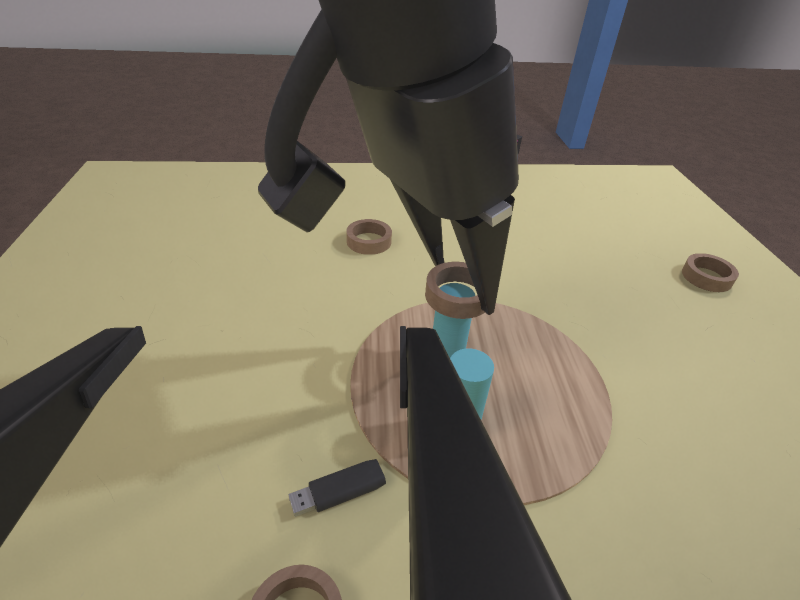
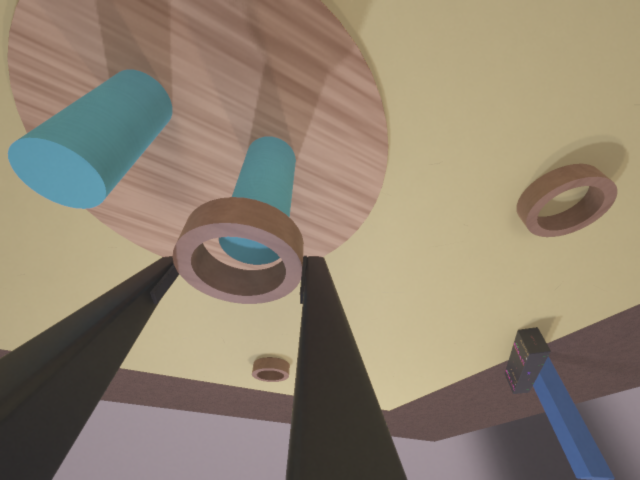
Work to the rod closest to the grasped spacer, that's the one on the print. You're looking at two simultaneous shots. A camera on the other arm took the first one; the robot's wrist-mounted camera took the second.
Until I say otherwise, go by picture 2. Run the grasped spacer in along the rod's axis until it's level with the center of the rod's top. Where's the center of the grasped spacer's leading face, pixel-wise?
[246, 242]
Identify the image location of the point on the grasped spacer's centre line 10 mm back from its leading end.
[240, 263]
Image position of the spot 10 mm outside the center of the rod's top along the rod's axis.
[248, 264]
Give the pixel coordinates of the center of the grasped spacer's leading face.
[245, 243]
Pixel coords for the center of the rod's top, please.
[252, 243]
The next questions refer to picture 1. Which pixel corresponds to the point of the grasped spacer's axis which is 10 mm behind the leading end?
[460, 284]
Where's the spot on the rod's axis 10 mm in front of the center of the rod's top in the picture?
[458, 282]
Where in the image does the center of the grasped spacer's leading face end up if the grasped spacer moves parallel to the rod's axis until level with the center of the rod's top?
[458, 297]
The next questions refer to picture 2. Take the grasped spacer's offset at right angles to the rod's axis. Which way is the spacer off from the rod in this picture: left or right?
left
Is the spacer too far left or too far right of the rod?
left
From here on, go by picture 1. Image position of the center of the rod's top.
[456, 294]
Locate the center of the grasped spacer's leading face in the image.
[458, 296]
